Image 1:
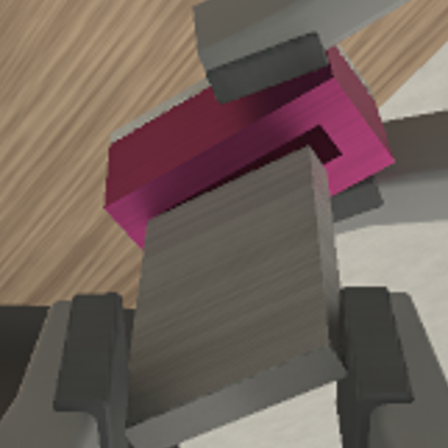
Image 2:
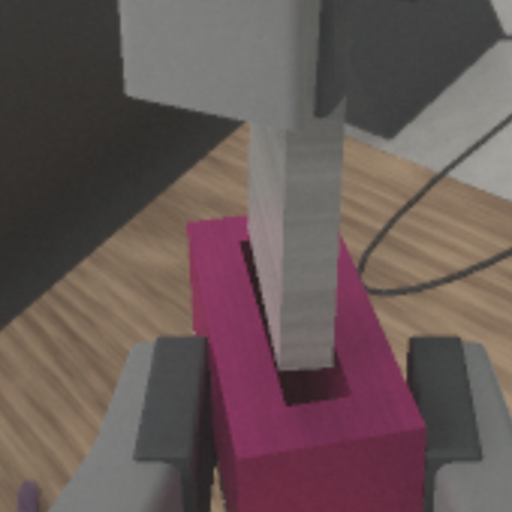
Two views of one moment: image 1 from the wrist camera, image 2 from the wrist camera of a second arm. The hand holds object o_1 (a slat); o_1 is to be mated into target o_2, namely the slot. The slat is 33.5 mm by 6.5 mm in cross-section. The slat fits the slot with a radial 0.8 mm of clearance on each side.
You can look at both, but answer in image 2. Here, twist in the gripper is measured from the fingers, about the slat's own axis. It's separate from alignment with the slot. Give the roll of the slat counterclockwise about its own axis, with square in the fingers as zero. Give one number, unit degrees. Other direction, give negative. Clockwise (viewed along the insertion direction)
+28.9

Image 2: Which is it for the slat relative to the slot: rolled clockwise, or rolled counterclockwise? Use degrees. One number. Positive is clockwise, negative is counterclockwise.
+3.0

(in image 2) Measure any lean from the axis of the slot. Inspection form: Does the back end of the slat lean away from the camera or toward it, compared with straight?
The back end leans 2.8° away from the camera.

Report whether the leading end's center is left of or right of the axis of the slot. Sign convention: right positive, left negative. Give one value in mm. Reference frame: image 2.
-0.5

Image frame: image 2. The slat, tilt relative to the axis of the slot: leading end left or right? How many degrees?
left, 2.6 degrees

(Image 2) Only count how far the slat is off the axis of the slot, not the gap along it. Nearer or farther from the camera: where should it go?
nearer

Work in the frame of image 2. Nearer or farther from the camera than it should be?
farther

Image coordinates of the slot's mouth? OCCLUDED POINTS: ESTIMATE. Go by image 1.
(248, 185)

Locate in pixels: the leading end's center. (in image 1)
(235, 196)

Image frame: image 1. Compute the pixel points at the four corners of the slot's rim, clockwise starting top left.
(155, 215), (320, 123), (343, 154), (180, 243)

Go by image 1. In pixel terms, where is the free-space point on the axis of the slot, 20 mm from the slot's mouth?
(256, 261)

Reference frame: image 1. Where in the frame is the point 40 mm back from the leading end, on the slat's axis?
(233, 365)

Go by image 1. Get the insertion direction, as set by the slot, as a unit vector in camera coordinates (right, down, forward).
[-0.04, -0.46, 0.89]

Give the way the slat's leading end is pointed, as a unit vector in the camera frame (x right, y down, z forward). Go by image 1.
[0.03, -0.44, 0.90]

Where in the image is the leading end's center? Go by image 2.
(285, 291)

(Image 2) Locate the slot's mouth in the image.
(289, 310)

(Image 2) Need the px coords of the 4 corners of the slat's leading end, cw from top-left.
(247, 229), (291, 226), (332, 368), (278, 372)

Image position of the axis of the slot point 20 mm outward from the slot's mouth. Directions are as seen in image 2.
(287, 177)

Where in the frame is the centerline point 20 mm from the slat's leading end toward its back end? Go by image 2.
(290, 156)

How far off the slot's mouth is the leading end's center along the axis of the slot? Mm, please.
1.0 mm

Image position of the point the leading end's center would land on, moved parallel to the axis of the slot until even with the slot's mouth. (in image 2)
(285, 298)

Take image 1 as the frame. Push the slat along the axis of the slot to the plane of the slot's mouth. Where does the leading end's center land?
(235, 192)

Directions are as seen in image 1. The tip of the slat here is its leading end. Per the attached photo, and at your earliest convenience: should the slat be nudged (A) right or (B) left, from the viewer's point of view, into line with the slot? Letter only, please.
A

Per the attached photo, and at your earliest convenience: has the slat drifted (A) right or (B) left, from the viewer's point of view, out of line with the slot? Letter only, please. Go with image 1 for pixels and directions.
B
